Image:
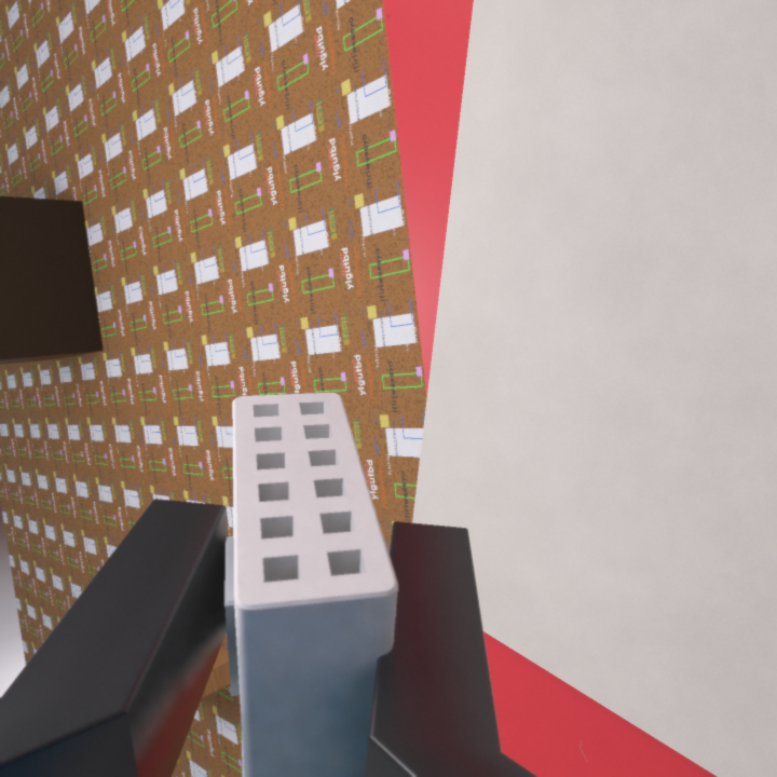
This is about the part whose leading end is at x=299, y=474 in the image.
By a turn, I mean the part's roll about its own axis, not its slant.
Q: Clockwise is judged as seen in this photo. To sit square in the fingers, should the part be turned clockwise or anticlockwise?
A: Clockwise

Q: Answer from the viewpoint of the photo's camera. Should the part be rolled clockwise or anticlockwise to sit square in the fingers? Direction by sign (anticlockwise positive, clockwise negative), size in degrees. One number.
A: -16

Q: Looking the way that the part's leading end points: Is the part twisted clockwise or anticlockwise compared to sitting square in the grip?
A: Clockwise
